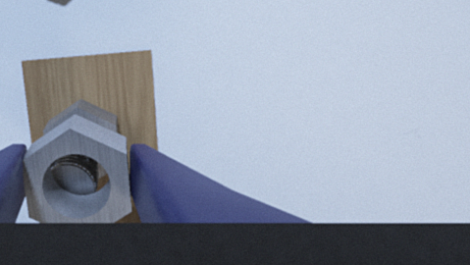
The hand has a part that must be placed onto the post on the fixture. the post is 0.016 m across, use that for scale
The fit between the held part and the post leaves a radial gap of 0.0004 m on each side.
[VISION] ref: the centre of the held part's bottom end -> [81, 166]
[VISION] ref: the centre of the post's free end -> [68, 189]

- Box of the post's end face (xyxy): [42, 165, 94, 213]
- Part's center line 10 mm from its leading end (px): [77, 180]
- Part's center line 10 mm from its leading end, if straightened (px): [77, 180]
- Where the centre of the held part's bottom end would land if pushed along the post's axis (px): [81, 164]
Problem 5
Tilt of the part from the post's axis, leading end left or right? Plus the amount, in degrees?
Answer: Left, 1 degree
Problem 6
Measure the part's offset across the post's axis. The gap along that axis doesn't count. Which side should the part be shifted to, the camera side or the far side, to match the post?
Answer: The far side, 8.4 mm.
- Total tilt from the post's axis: 1 degree
